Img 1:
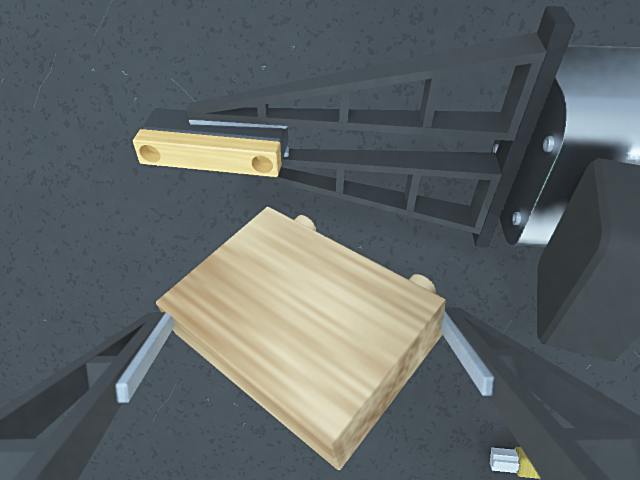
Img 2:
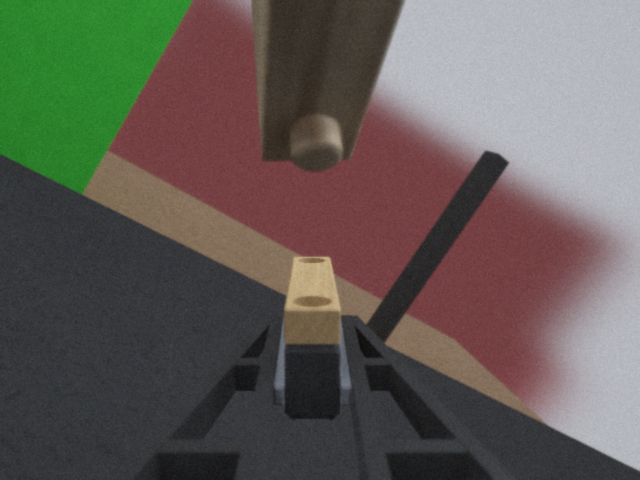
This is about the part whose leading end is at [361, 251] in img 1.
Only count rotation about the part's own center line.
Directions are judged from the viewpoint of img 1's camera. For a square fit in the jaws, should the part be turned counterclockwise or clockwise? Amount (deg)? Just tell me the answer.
Clockwise, 11.9°
